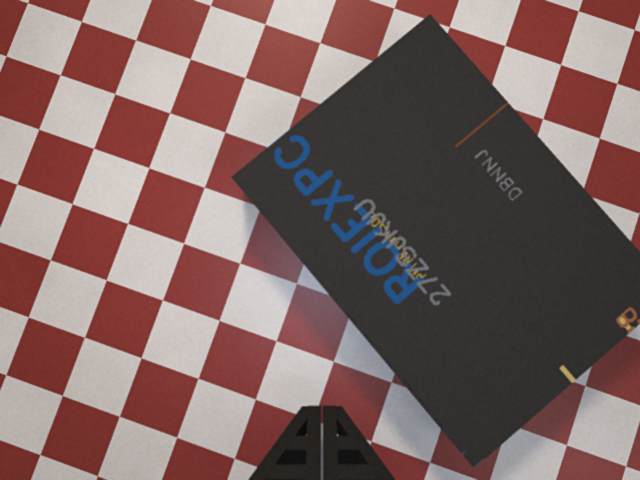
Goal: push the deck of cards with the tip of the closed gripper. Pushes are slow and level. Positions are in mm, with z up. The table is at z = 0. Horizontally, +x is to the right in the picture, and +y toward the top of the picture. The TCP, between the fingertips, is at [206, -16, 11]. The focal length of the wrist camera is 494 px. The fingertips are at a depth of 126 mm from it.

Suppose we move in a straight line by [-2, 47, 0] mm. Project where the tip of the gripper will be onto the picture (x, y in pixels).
[315, 229]

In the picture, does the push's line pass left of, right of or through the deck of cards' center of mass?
Left of it

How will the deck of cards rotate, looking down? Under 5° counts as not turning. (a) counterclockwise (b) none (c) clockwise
c

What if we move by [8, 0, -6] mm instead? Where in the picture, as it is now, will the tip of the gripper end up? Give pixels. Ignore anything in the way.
[351, 405]
